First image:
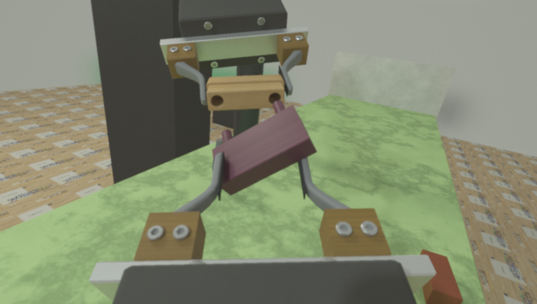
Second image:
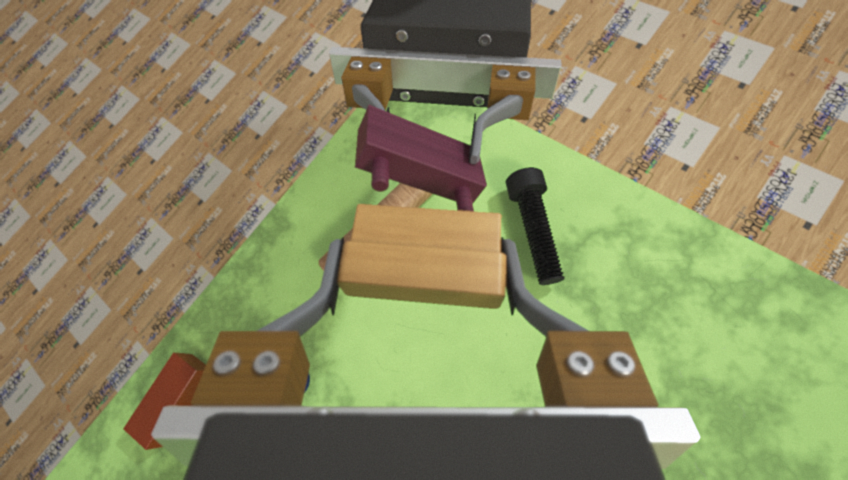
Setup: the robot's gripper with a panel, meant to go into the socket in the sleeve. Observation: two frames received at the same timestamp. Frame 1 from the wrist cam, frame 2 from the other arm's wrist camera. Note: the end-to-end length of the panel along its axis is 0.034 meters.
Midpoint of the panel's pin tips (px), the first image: (251,118)
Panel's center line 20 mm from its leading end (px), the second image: (421,161)
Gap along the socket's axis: 8.9 mm
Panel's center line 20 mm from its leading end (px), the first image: (260,146)
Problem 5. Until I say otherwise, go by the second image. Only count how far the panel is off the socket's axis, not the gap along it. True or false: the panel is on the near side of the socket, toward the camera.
False
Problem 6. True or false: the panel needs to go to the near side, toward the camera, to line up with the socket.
True
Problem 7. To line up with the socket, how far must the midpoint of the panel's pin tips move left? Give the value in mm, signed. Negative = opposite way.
-1.5
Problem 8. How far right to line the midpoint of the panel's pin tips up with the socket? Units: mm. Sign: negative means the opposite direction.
+1.5
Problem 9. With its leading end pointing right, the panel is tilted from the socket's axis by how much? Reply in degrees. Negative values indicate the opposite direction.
+8
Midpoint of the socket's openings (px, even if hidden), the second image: (428,216)
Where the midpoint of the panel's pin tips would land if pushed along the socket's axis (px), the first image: (250,112)
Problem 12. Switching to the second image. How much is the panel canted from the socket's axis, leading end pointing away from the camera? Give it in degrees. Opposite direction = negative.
-18
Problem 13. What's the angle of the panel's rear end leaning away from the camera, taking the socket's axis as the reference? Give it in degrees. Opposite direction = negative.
+18
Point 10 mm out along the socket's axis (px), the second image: (431,186)
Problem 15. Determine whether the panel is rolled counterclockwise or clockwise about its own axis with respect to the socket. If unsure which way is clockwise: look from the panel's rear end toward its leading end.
Counterclockwise
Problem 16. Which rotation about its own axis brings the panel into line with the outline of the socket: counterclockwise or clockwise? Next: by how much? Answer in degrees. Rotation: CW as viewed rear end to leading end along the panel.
28 degrees clockwise
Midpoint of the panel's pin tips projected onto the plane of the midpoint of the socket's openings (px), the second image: (422,226)
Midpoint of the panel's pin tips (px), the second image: (425,201)
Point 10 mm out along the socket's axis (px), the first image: (246,107)
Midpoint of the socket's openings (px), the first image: (246,100)
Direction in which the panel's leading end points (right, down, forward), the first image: [-0.23, -0.72, 0.65]
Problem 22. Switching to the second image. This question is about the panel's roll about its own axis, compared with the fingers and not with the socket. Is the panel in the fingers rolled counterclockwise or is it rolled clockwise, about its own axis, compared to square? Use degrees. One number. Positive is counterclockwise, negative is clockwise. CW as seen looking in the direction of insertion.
+27
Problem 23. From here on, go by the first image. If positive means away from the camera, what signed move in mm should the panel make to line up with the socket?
-6.8 mm
